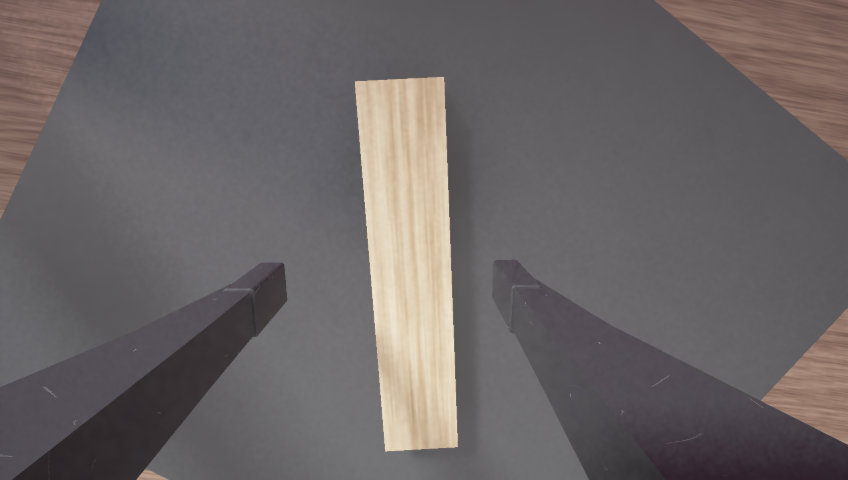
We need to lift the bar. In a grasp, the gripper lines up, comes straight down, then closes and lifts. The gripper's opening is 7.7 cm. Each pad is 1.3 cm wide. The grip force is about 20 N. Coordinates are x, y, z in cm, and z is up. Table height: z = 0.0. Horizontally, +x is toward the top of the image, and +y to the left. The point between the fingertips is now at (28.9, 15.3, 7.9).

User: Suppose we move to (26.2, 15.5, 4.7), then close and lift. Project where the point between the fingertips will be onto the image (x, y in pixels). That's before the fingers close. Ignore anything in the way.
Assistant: (390, 313)

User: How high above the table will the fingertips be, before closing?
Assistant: 4.7 cm

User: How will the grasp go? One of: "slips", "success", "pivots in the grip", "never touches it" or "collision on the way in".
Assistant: never touches it

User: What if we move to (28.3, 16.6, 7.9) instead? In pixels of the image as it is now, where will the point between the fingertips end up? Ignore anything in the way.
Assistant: (355, 296)

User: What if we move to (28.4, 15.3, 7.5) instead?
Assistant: (390, 288)

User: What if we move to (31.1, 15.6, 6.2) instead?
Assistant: (382, 214)

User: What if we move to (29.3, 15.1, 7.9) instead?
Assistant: (394, 269)

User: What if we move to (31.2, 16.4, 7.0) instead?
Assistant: (361, 215)

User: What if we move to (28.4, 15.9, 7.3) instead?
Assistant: (373, 287)

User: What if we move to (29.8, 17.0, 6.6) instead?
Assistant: (347, 250)
